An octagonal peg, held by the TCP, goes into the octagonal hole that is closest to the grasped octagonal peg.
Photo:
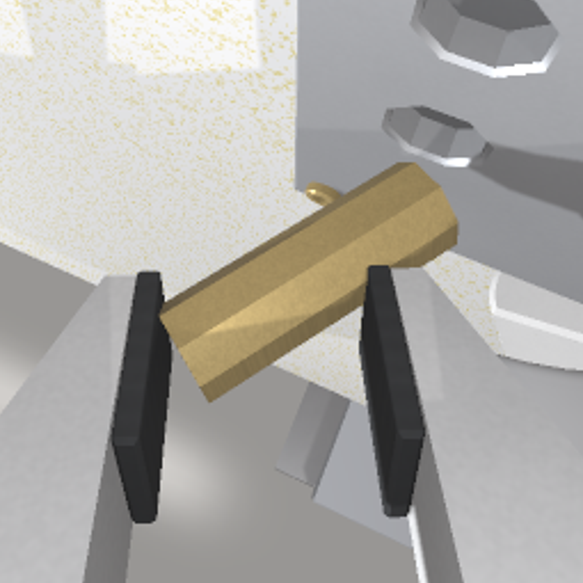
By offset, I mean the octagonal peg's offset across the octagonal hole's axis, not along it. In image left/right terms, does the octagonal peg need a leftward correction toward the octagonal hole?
Yes
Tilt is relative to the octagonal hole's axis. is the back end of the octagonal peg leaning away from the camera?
no
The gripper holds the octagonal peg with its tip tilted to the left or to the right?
The tip is tilted to the right.
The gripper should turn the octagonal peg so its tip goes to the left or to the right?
So the tip goes to the left.
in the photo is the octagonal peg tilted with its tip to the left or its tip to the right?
right
